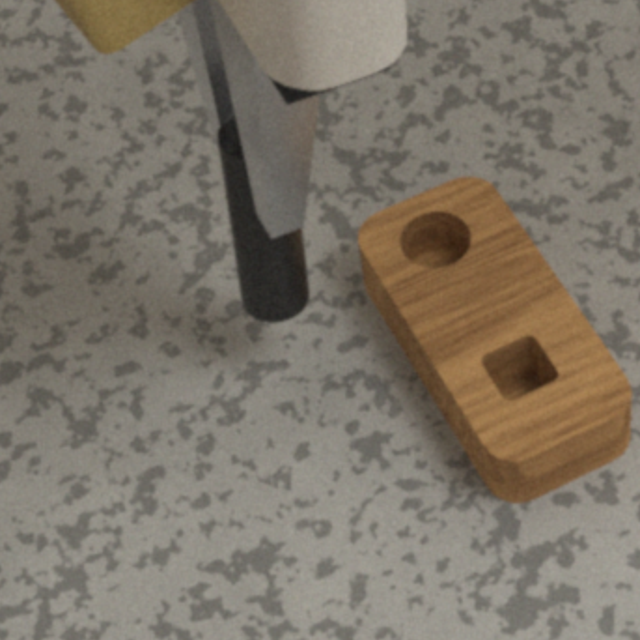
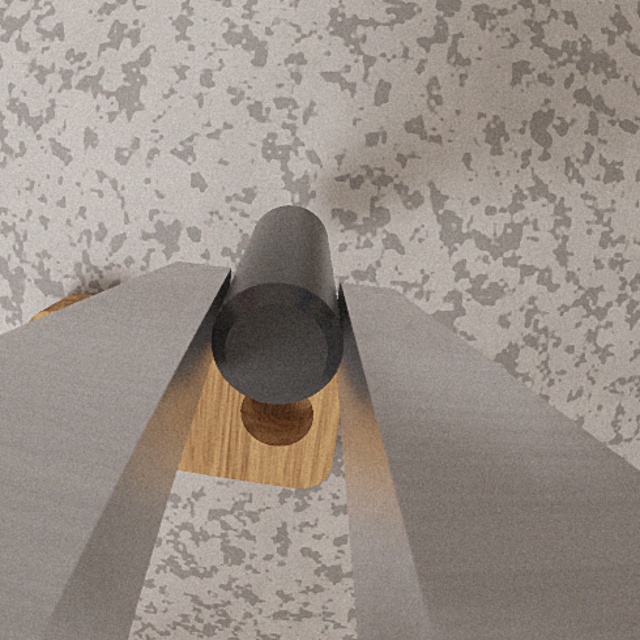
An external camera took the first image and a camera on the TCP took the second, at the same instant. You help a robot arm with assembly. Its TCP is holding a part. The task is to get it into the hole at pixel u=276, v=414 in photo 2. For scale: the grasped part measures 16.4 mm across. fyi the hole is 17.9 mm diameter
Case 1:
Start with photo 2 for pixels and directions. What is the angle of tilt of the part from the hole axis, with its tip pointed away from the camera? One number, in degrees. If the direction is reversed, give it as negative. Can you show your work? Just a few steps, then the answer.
Tip at (290, 241)
50 mm back along its center line: (279, 326)
If it were straight, that would be at (259, 300)
The difference has a component of 19.3 px further from the camera
At about 7.18 px/mm, that's 19.3 / 7.18 = 2.7 mm
Its rear end leans asin(2.7 / 50) = 3° that way, so its tip points nearer to the camera
So: -3
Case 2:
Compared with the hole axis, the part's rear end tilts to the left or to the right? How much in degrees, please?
4° right
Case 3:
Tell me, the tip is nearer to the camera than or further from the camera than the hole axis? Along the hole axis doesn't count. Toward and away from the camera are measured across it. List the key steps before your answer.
Photo 2: tip at (290, 241), hole at (276, 414)
Photo 1: tip at (276, 302), hole at (435, 239)
Let g be the gap along the axis, d the offset away from photo 2's camera, and s the offset to the right in photo 2
s ≈ -8.6 mm
In photo 2 it looks -36.4 mm out along the axis: 0.45 g + 0.89 d + 0.06 s = -36.4
In photo 1 it looks -11.0 mm out along the axis: 0.61 g + 0.17 d + 0.77 s = -11.0
Solving: g = 4.7 mm, d = -42.7 mm
So: Nearer
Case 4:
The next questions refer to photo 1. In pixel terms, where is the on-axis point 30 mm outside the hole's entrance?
(427, 162)
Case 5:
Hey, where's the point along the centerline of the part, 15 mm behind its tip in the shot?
(270, 260)
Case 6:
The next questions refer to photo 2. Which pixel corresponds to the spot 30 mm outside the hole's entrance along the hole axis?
(261, 479)
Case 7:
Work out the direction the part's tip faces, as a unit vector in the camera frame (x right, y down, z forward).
[-0.03, -0.24, 0.97]
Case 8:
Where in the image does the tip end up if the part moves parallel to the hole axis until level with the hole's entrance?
(291, 238)
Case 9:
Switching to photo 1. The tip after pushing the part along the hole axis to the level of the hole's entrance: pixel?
(278, 313)
